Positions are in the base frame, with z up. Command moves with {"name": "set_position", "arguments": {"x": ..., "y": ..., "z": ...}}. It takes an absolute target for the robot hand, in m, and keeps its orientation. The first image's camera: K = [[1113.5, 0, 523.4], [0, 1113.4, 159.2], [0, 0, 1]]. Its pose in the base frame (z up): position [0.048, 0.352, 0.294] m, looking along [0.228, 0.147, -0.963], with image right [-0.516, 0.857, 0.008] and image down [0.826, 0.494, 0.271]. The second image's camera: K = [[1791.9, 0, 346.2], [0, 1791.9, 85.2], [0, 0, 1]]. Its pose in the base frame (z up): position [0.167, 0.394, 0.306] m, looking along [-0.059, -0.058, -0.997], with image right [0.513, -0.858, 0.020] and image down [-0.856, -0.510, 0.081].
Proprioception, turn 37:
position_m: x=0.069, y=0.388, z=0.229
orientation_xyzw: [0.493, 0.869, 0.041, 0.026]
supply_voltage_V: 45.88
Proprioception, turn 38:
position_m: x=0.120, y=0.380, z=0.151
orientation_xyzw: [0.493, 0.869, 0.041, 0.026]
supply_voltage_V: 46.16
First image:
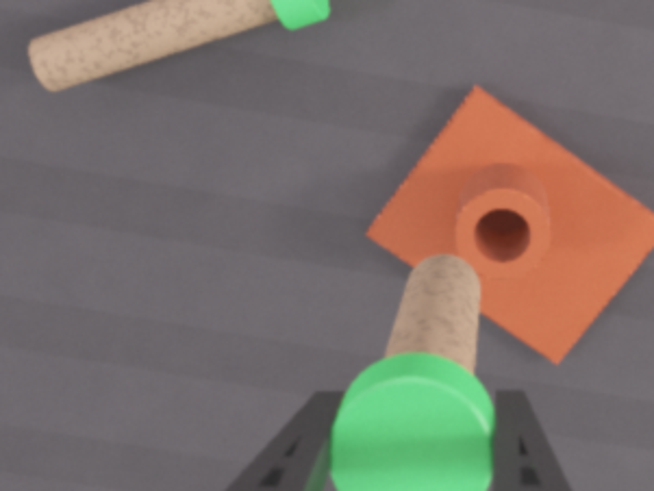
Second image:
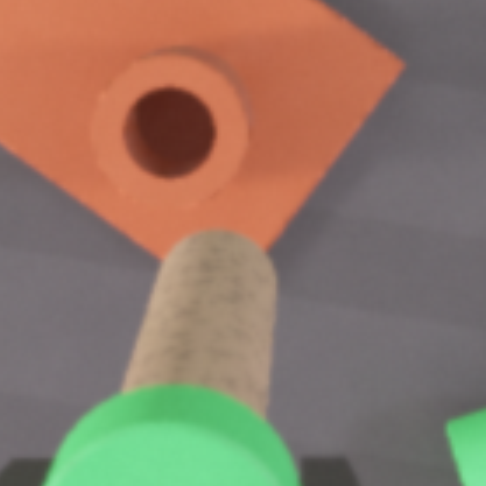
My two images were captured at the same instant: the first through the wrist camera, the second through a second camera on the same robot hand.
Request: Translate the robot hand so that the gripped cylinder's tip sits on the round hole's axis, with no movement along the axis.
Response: {"name": "set_position", "arguments": {"x": 0.125, "y": 0.395, "z": 0.151}}
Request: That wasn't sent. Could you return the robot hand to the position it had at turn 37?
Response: {"name": "set_position", "arguments": {"x": 0.069, "y": 0.388, "z": 0.229}}
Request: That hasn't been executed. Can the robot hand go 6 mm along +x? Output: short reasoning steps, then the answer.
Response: Now at x=0.120, y=0.380, z=0.151
Move by x=0.006, y=0.000, z=0.000
x: 0.120 + 0.006 = 0.126
y: 0.380 + 0.000 = 0.380
z: 0.151 + 0.000 = 0.151
Final answer: {"name": "set_position", "arguments": {"x": 0.126, "y": 0.380, "z": 0.151}}
